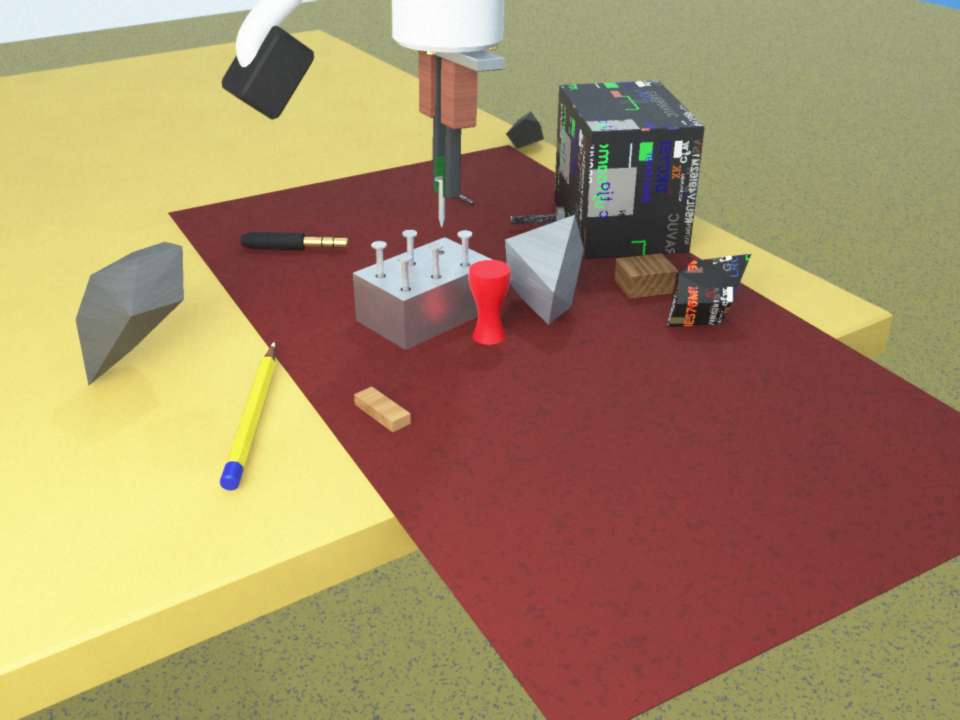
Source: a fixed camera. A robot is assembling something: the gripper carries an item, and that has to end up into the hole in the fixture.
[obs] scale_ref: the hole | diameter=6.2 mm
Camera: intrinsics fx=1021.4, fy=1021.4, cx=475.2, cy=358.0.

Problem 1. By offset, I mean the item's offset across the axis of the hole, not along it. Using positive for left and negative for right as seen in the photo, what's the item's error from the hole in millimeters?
-1.4 mm
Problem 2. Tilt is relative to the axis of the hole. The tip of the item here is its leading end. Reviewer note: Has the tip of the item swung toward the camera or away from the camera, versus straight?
The tip has swung 4.4° toward the camera.
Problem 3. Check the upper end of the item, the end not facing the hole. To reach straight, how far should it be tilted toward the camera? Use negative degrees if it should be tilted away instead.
4.4°
